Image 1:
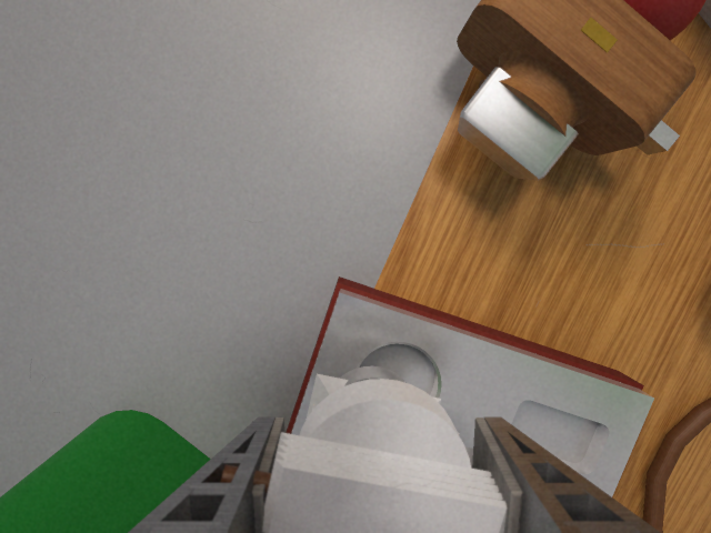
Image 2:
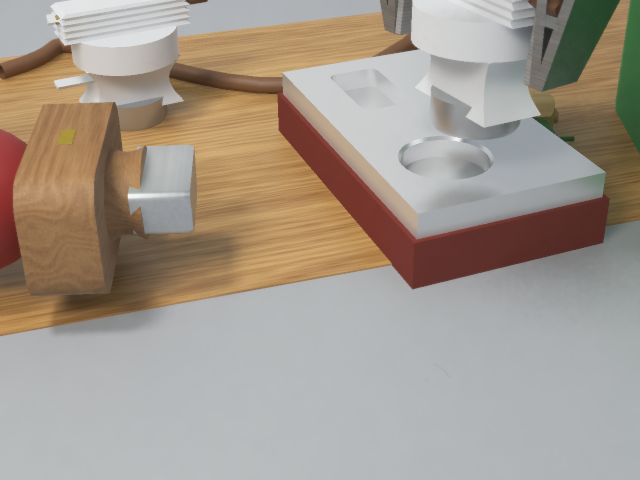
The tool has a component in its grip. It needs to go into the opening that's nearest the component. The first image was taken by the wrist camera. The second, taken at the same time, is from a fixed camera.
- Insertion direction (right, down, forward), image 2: [0.01, 0.85, 0.52]
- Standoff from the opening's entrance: 14.3 mm
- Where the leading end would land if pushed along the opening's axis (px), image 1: (367, 388)

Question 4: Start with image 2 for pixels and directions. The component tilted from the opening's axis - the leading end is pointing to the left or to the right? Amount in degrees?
0°

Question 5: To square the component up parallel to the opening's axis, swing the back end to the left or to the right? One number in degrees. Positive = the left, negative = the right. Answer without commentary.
0
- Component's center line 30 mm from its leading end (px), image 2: (481, 21)
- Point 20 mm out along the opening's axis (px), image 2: (449, 95)
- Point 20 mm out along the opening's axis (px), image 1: (404, 412)

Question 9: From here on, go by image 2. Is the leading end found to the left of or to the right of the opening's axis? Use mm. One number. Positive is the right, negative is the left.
7.7
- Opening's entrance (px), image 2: (445, 157)

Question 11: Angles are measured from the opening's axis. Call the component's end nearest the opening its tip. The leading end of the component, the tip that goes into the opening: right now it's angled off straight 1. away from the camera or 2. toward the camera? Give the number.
2

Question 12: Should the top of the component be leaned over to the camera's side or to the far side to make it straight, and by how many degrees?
To the camera's side, 3 degrees.
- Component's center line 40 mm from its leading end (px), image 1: (385, 499)
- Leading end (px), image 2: (474, 123)
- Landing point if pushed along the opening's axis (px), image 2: (471, 166)

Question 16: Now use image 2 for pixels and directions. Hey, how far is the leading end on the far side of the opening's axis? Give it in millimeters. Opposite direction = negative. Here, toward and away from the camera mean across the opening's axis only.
-5.4

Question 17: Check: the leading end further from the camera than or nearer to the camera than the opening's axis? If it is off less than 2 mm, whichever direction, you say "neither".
Nearer
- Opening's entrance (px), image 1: (396, 385)
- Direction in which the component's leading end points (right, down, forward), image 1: [-0.05, -0.15, 0.99]
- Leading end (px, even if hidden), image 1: (369, 407)
